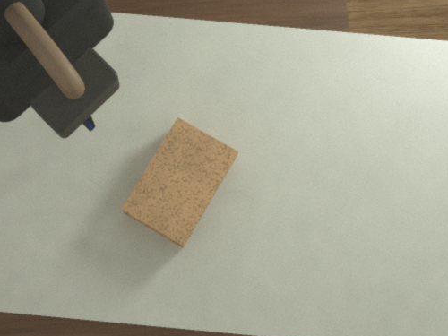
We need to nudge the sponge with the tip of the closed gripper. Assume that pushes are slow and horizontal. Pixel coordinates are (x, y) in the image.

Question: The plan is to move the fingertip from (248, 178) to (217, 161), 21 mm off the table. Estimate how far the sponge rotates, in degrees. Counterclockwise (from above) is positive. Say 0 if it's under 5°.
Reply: 13
